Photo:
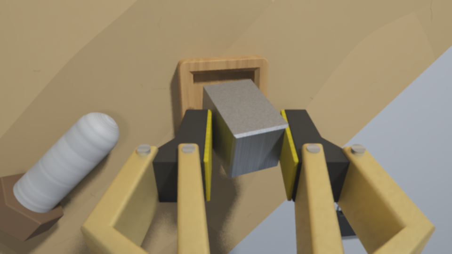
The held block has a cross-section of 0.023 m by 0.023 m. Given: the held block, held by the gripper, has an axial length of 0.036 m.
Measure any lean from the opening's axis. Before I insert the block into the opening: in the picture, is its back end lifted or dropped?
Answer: Dropped
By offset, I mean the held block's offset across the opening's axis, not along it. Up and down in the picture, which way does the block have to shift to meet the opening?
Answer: Down
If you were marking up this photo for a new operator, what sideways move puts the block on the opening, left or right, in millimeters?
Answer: Right, 2.2 mm
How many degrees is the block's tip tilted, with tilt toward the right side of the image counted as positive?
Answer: -9°
